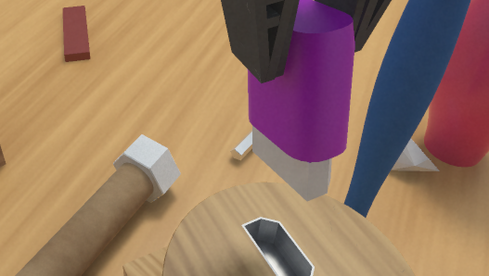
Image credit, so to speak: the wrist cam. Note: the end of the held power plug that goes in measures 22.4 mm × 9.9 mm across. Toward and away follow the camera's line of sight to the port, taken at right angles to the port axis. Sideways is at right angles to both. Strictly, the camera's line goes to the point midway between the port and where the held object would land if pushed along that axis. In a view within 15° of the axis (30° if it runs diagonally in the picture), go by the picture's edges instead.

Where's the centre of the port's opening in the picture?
[280, 250]
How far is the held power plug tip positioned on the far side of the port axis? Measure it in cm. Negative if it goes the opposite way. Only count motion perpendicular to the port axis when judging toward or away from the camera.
0.20
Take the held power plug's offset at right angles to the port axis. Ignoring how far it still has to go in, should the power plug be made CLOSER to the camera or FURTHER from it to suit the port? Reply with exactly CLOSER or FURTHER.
CLOSER
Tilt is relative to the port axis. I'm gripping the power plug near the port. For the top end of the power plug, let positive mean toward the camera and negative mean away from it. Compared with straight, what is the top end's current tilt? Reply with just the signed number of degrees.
-9
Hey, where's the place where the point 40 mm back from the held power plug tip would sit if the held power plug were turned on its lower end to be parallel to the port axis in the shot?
[323, 48]
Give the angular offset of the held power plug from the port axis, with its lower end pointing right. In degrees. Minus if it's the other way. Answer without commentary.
9
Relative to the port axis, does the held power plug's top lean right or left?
left
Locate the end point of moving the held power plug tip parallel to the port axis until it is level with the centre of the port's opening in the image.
[275, 242]
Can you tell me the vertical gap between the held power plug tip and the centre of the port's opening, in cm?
3.51 cm
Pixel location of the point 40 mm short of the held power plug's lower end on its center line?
[297, 29]
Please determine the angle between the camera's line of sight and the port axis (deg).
32 deg
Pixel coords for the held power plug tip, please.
[293, 169]
